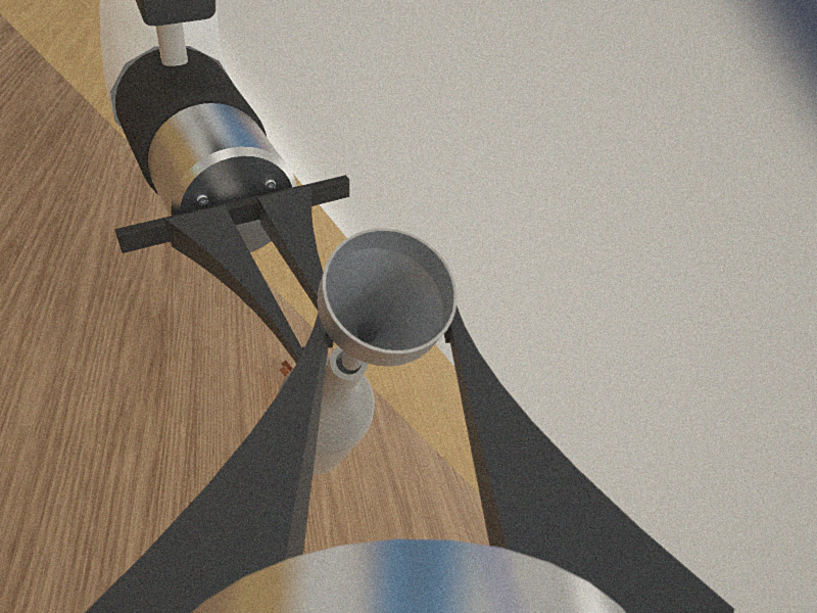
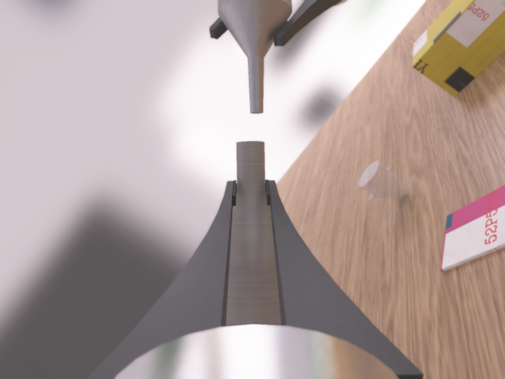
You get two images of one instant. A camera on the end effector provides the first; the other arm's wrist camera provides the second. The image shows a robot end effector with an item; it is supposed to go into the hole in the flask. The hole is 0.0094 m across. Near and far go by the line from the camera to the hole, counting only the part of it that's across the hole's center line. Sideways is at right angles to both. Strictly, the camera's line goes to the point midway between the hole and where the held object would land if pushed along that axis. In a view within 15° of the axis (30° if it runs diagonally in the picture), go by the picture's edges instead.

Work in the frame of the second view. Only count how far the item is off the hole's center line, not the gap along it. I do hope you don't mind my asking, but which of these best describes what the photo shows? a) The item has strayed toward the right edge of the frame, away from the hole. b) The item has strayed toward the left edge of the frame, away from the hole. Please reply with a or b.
a
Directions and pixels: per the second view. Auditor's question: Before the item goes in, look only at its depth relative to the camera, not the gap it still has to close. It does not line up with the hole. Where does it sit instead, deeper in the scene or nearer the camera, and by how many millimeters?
Deeper in the scene, 4 mm
